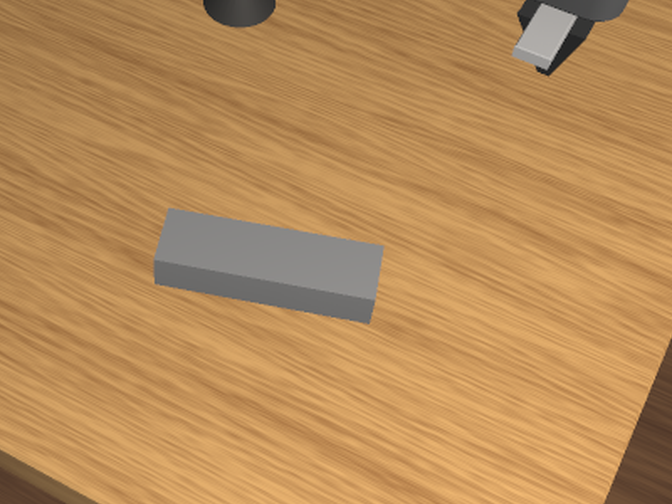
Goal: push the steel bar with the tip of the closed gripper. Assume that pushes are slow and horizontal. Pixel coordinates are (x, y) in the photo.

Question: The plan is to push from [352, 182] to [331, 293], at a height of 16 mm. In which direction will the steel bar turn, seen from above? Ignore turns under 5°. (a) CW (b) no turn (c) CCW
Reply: a
